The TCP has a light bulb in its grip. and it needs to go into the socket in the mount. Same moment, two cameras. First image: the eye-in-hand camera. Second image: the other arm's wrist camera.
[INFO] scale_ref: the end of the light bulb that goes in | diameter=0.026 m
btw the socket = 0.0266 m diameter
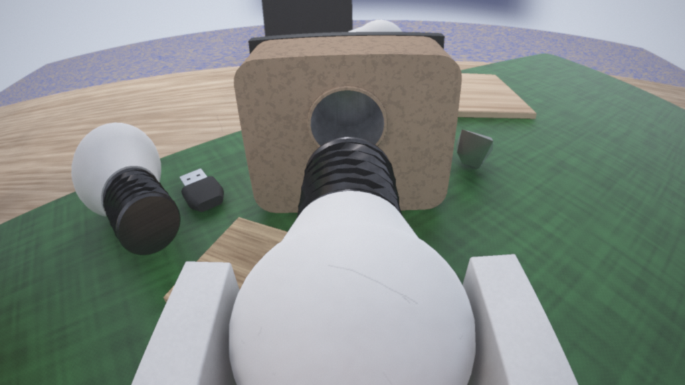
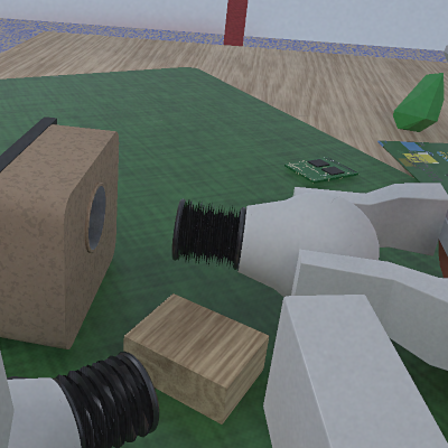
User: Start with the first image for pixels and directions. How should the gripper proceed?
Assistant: It's lined up and straight, so push it straight in.
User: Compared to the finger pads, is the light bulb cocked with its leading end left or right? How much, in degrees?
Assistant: 0°
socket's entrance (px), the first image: (347, 124)
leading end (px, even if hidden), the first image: (348, 174)
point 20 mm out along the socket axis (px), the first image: (348, 151)
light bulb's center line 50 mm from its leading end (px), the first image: (351, 322)
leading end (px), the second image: (176, 229)
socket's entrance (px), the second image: (97, 217)
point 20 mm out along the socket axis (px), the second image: (145, 224)
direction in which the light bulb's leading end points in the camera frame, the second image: [-0.97, -0.13, 0.19]
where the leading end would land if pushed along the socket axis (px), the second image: (97, 218)
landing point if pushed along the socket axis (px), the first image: (347, 125)
